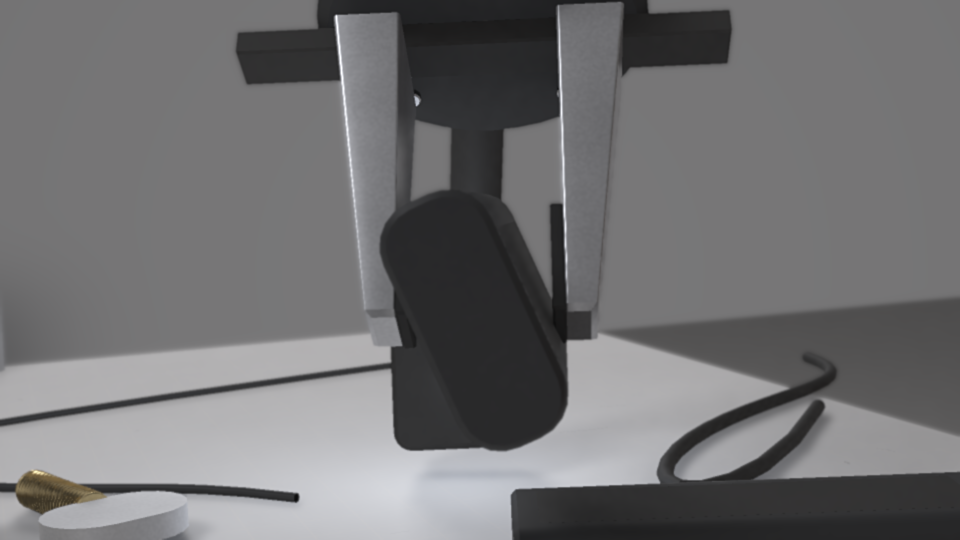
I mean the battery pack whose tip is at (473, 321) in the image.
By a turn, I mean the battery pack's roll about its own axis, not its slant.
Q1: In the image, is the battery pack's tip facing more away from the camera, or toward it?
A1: toward
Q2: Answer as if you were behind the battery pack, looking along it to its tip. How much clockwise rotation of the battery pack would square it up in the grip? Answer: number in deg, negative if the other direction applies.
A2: -23
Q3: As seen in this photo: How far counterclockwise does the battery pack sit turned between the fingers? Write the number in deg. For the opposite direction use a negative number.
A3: 23
